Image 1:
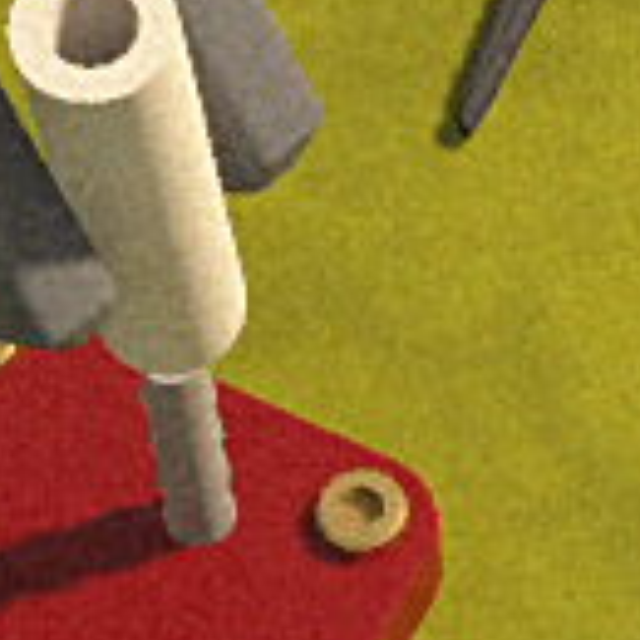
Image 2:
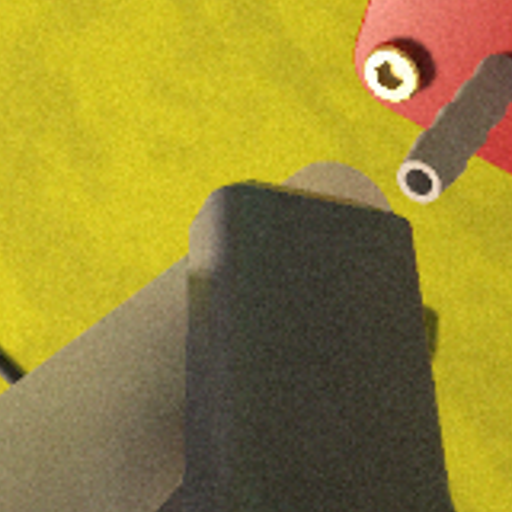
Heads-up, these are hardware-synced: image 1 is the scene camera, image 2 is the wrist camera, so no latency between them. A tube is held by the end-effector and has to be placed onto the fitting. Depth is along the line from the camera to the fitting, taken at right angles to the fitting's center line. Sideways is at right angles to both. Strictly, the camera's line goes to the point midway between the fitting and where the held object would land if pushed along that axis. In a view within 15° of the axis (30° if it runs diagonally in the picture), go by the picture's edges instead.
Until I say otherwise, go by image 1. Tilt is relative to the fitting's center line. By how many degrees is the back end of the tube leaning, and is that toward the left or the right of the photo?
2°, toward the left.

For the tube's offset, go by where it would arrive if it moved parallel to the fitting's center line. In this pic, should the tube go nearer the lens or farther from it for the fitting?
Farther

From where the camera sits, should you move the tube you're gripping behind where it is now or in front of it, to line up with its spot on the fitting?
Behind

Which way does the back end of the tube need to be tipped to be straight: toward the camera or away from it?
The back end needs to be tipped away from the camera.

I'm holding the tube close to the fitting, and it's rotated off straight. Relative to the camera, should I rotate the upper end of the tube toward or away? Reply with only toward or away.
away
